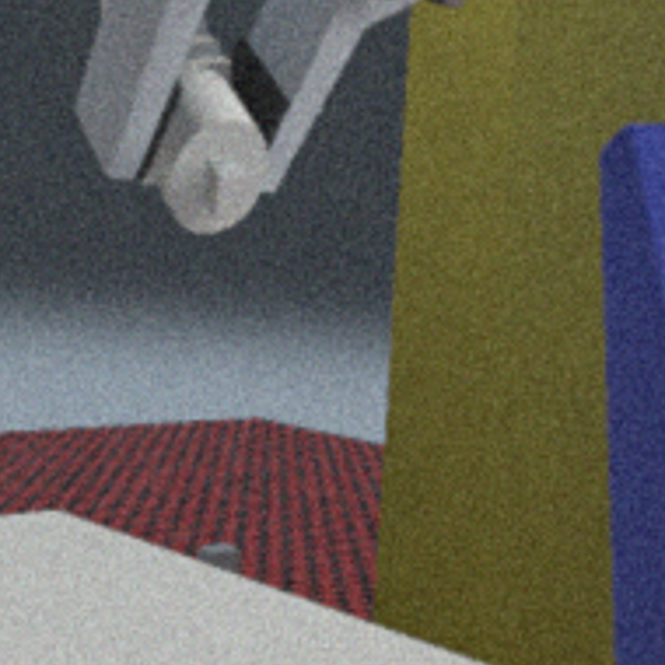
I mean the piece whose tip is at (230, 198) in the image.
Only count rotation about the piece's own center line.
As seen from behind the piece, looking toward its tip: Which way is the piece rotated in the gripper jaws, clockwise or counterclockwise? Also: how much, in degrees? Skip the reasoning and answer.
18 degrees clockwise
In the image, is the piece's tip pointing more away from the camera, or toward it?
Toward
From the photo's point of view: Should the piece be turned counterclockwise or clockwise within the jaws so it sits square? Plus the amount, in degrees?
18 degrees clockwise
